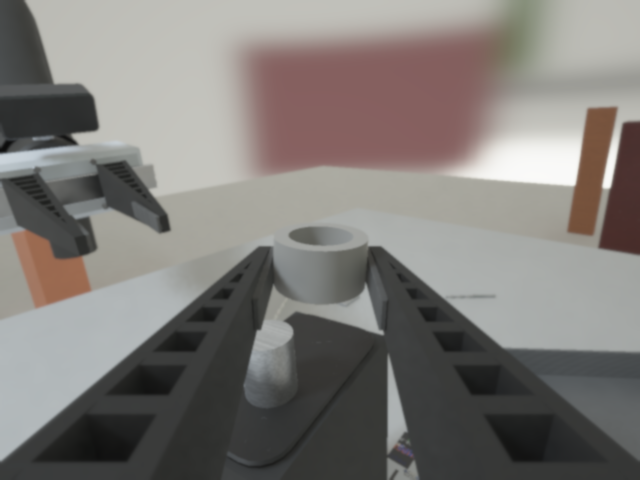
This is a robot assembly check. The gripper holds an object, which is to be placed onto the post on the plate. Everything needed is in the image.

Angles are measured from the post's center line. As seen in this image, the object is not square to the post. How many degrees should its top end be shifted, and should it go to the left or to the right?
5 degrees, to the left
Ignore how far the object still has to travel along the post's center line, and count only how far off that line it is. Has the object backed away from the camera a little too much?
Yes
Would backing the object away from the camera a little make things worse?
Yes
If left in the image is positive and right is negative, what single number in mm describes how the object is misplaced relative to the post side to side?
-20 mm
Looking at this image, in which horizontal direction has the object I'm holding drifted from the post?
To the right.
